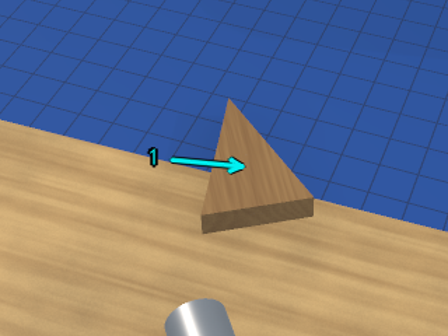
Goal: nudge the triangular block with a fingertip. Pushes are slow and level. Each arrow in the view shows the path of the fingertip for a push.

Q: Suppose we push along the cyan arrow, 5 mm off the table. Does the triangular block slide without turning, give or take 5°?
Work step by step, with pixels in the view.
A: The push goes from (172, 159) to (241, 166).
In the view, it goes mostly right.
The center of mass is at (247, 177).
The push's line passes above the center of mass.
Pushing right, above the center of mass, turns it clockwise.
Answer: No.
